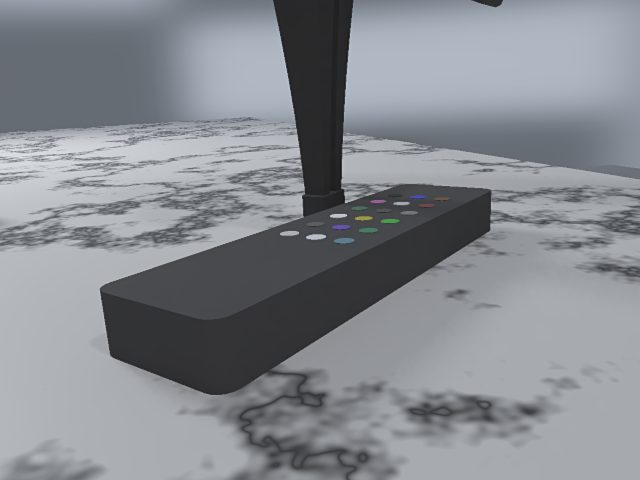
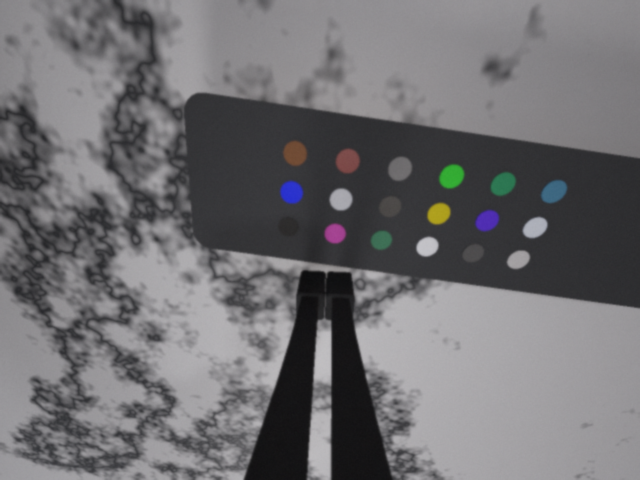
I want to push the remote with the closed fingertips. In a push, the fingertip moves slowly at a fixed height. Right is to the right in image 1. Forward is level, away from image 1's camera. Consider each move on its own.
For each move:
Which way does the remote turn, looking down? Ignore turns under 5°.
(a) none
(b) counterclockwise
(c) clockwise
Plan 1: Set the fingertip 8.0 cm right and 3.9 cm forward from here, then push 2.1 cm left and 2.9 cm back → a
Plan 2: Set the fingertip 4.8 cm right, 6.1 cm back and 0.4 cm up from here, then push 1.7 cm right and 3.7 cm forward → a
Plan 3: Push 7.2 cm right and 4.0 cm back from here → c
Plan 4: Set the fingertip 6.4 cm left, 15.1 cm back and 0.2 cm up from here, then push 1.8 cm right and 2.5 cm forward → a
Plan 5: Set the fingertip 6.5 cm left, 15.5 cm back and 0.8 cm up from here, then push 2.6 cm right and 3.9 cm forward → a
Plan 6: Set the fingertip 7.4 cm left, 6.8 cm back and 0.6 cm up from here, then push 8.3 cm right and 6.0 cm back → b
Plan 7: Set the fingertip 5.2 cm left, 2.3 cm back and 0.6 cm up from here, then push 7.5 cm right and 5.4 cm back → b
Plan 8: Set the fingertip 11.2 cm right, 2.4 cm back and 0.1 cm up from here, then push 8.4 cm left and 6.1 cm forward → b
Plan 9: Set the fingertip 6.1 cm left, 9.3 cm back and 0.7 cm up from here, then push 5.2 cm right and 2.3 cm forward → b
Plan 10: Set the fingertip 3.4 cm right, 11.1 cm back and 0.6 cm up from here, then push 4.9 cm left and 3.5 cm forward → c
